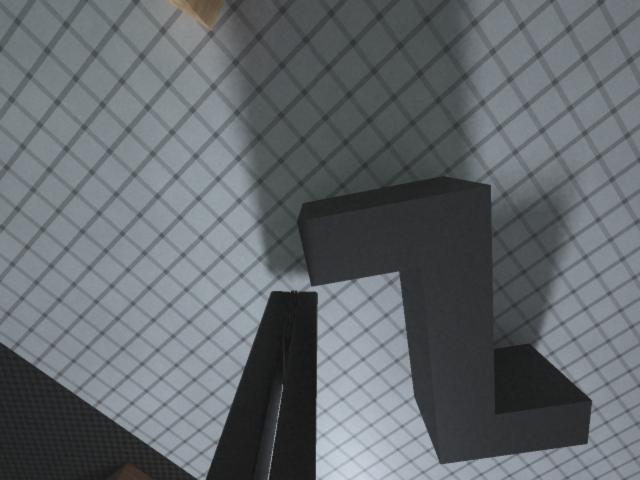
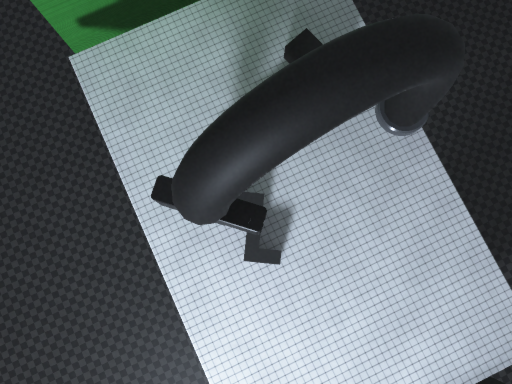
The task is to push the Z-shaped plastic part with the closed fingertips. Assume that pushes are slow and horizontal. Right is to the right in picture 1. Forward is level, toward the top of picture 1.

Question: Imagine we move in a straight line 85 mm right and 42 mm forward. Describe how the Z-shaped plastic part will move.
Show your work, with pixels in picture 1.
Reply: The push goes from (294, 310) to (507, 215).
In picture 1, it goes mostly right.
The center of mass is at (441, 320). Projected to the push's height, it's at (434, 310).
The push's line passes above the center of mass.
Pushing right, above the center of mass, turns it clockwise.
Answer: It slides, and turns clockwise by about 40° (seen from above).

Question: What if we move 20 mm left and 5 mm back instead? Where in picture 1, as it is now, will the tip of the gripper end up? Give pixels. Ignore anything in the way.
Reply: (249, 319)

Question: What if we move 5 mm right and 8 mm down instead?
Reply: (307, 300)

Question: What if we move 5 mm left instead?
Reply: (282, 310)

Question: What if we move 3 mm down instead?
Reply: (295, 307)
